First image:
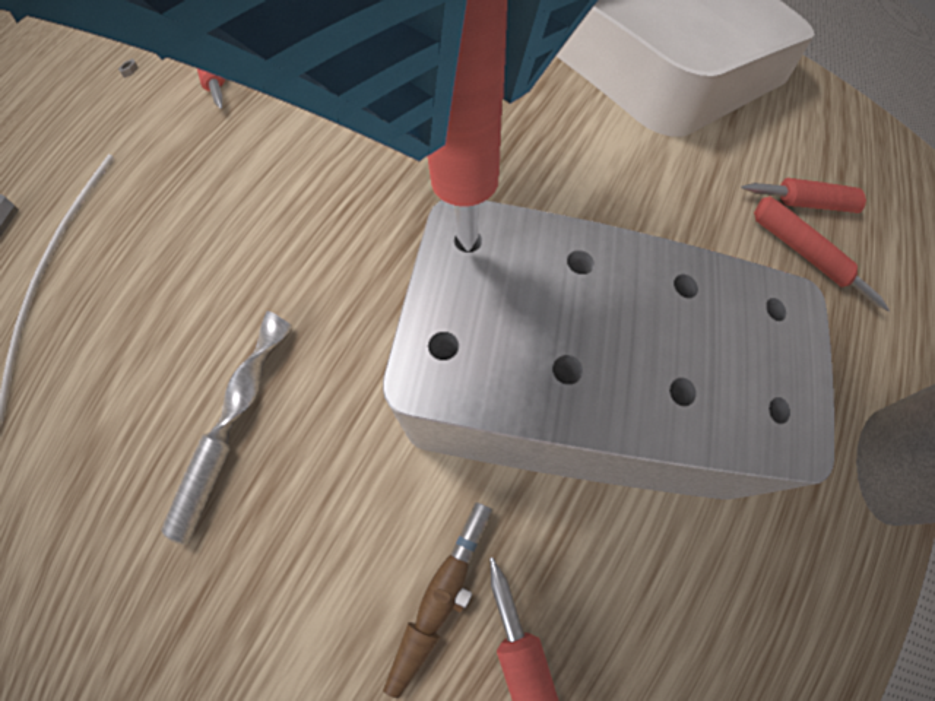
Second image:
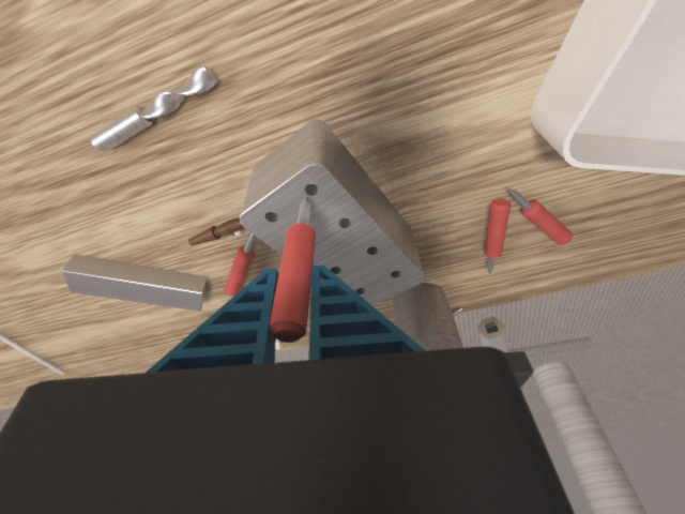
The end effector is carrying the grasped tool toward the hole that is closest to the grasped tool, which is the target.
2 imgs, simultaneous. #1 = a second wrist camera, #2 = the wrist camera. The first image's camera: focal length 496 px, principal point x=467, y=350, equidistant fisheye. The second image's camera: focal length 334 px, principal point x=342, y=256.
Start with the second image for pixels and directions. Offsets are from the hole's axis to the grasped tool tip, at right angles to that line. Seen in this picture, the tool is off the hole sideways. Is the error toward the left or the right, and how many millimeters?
Toward the left, 1.9 mm
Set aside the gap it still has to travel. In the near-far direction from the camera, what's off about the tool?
It's too far from the camera.
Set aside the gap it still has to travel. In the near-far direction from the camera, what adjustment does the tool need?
Move it nearer the camera.
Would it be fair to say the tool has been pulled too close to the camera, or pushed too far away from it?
pushed
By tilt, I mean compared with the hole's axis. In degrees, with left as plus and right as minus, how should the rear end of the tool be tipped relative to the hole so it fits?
-3.0°
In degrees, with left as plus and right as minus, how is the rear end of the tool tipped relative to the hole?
+3.0°
